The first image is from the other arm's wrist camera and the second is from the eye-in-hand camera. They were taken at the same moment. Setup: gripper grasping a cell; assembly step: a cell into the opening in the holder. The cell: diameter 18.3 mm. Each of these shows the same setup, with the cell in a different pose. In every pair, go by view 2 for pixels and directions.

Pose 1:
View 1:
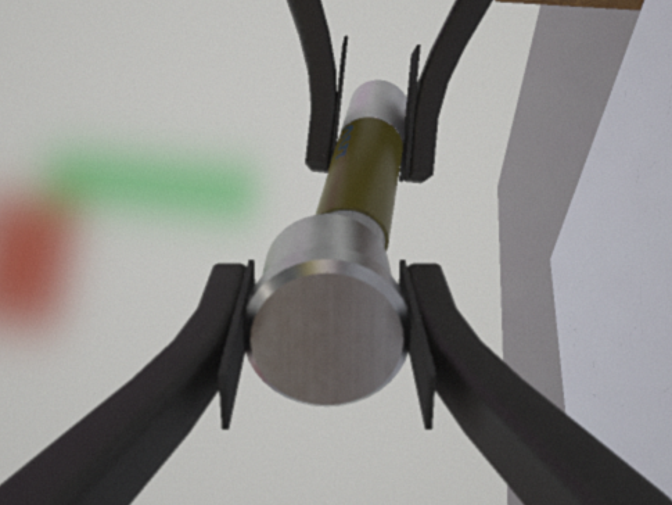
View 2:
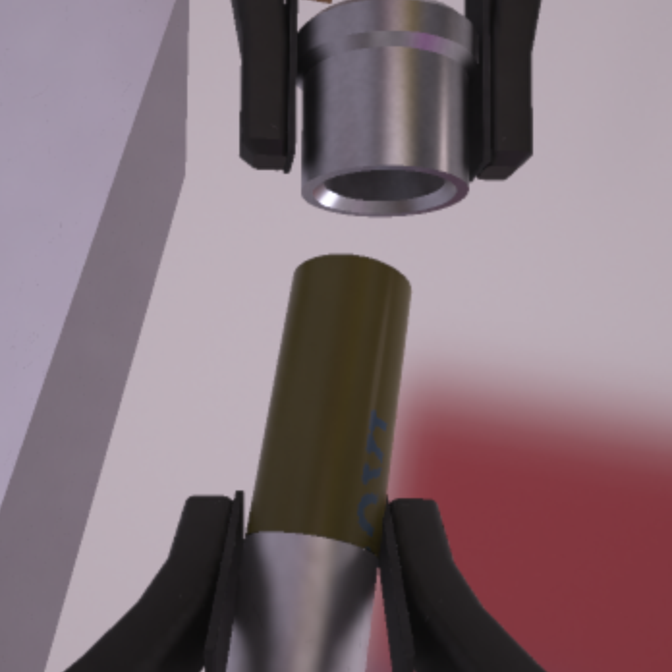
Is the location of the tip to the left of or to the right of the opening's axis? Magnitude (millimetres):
left, 4.8 mm
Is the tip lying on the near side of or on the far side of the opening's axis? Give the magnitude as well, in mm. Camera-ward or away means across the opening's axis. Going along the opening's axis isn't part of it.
near side, 1.8 mm
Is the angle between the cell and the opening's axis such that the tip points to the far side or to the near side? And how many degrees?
far side, 18°
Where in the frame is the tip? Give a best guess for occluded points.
(352, 283)
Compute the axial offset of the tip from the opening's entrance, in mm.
14.7 mm

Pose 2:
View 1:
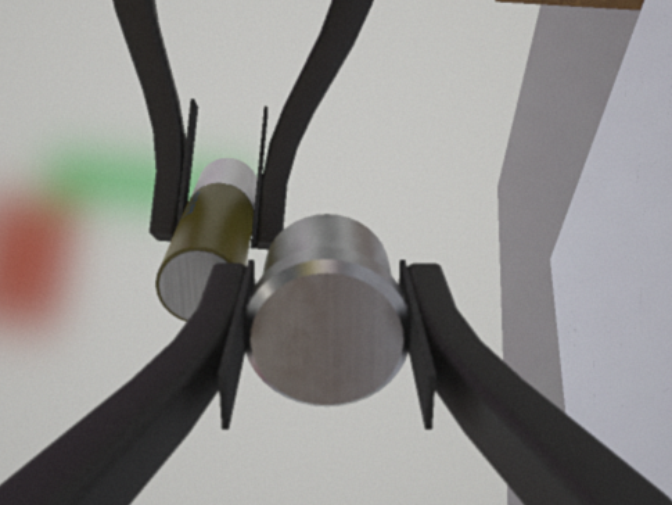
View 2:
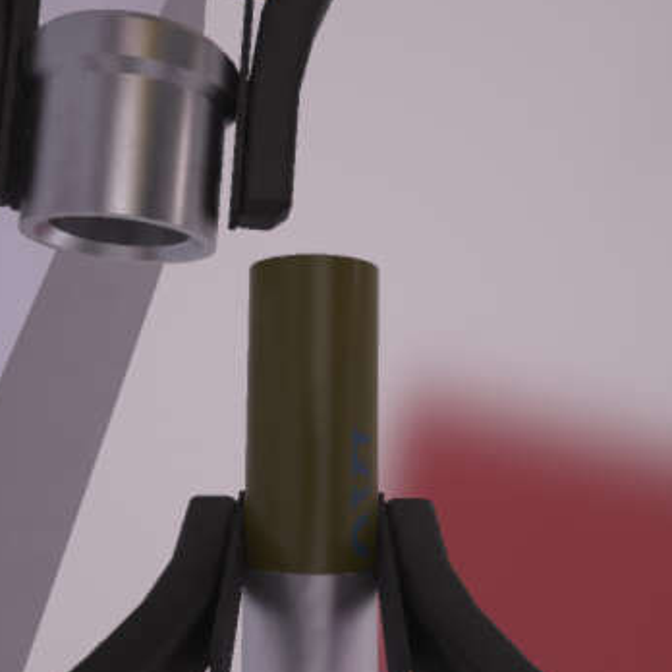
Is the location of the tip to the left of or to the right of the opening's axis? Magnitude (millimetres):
right, 26.9 mm
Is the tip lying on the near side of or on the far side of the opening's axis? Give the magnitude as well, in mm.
far side, 3.5 mm
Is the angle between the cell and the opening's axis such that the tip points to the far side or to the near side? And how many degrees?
0°
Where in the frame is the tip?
(314, 267)
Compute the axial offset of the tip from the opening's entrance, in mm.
0.6 mm

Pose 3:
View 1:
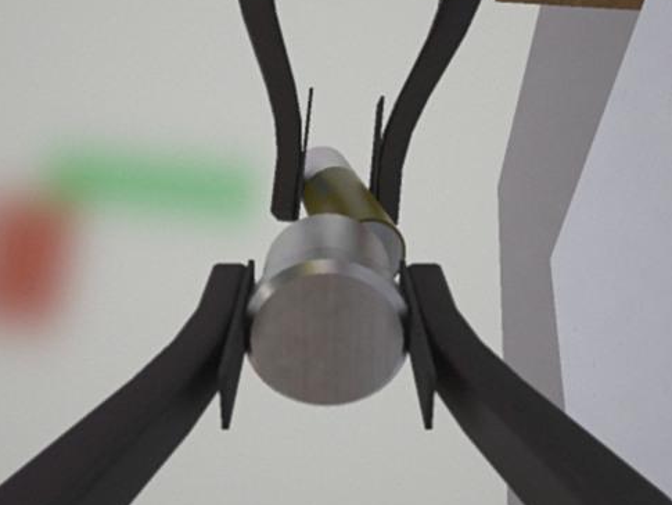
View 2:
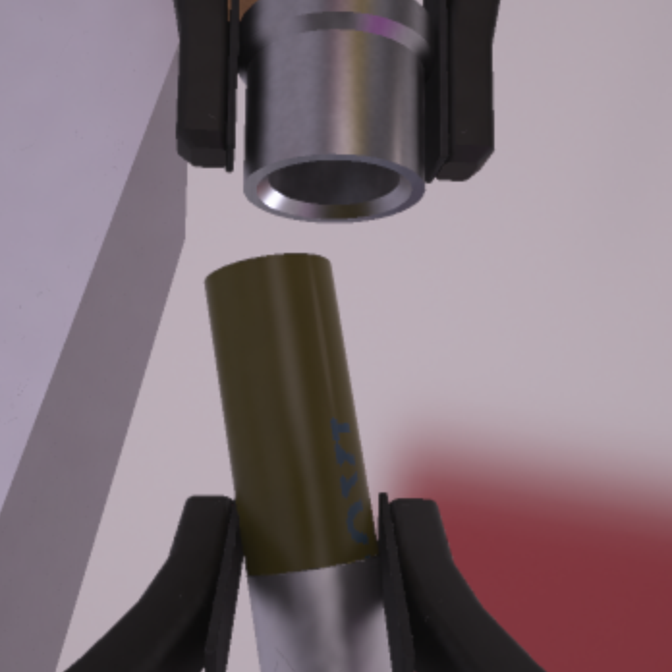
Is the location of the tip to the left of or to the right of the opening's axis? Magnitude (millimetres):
left, 9.3 mm
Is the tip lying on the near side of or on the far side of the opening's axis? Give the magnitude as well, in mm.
far side, 0.9 mm
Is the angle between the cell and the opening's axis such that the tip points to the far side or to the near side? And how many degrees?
near side, 2°
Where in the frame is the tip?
(267, 271)
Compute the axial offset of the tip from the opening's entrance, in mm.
11.7 mm

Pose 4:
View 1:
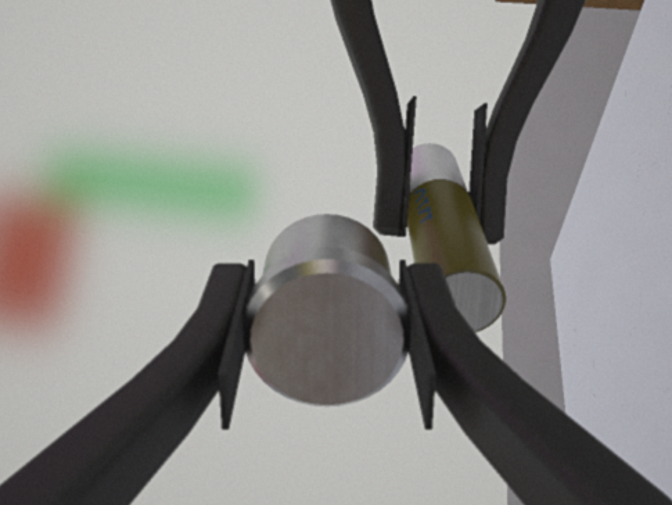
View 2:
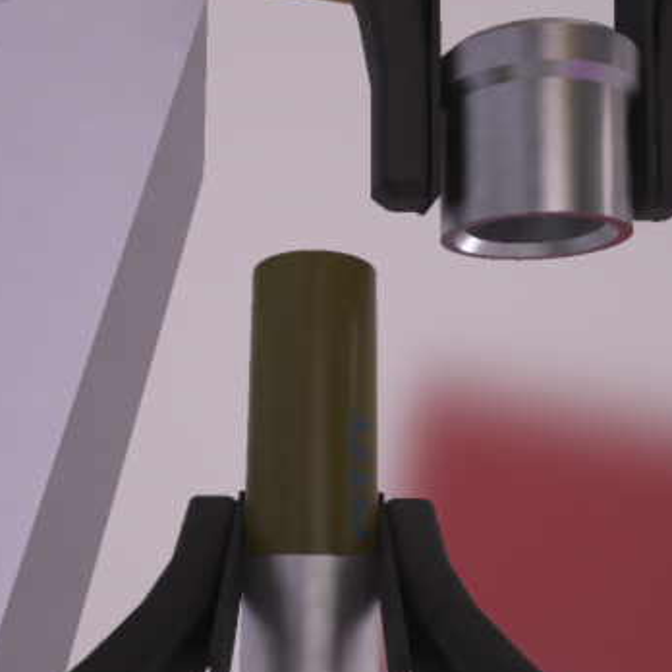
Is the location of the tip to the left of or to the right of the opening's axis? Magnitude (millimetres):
left, 31.2 mm
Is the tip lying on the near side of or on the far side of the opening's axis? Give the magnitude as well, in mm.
far side, 2.7 mm
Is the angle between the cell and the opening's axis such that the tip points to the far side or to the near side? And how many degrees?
far side, 9°
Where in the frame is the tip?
(314, 272)
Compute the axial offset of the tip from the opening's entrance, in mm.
3.7 mm
